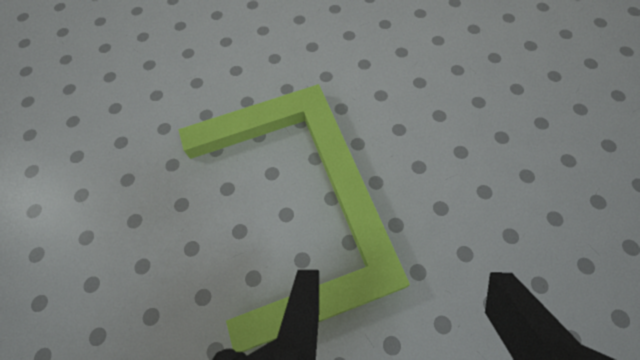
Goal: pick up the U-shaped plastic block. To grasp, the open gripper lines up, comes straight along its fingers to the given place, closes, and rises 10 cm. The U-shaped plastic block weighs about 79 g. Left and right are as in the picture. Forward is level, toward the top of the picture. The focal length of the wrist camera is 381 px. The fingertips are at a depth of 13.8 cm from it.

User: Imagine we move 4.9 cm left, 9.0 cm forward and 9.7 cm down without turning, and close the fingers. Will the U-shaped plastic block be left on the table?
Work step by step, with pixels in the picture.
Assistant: Open fingertips: (254, 176) and (340, 176)
Their height above the table: 1.0 cm
Way in: a finger hits the U-shaped plastic block at (351, 193).
Answer: Yes.

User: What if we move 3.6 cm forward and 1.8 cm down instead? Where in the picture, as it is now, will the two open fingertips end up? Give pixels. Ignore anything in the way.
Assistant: (321, 212) and (457, 213)

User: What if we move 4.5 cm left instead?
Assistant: (198, 291) and (362, 293)

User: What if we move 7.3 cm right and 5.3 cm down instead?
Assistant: (473, 305) and (601, 307)
